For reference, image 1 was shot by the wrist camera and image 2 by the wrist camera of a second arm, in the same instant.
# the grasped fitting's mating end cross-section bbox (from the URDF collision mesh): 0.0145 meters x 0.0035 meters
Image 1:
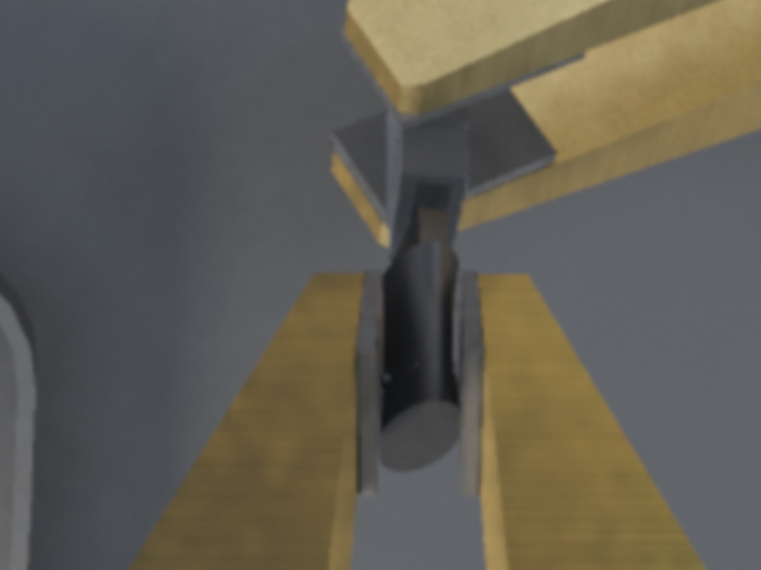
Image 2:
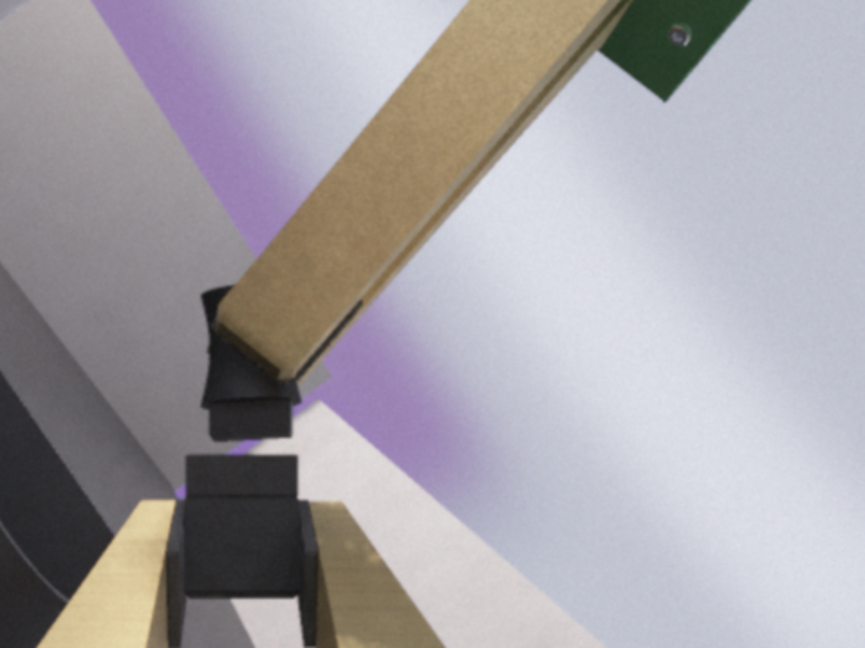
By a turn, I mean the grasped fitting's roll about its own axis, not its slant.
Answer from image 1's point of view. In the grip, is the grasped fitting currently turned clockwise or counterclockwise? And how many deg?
16° clockwise
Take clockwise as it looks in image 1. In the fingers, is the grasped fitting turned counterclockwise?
no
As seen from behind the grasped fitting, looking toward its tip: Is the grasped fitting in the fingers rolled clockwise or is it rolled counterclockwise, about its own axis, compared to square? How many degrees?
16° clockwise
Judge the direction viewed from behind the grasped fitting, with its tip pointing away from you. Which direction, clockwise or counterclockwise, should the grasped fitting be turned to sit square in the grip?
counterclockwise
